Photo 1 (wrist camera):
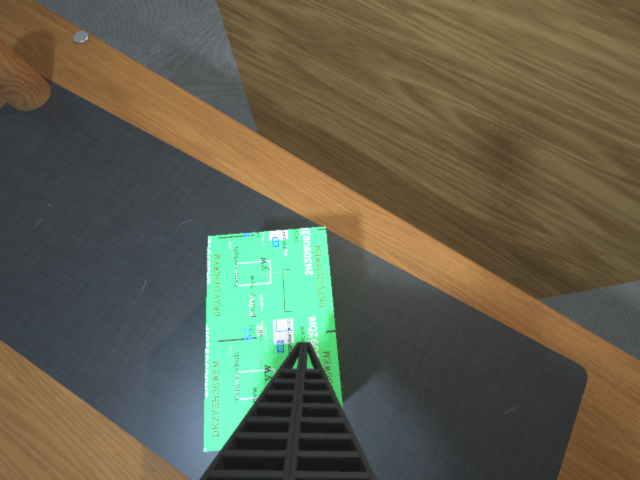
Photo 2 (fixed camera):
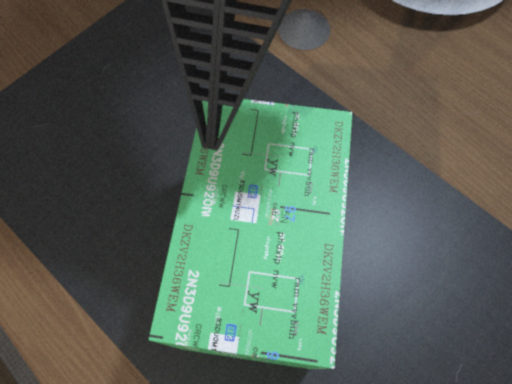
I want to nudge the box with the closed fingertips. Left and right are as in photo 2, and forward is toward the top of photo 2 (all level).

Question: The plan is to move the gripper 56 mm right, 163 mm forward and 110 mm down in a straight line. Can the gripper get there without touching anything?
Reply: Yes.
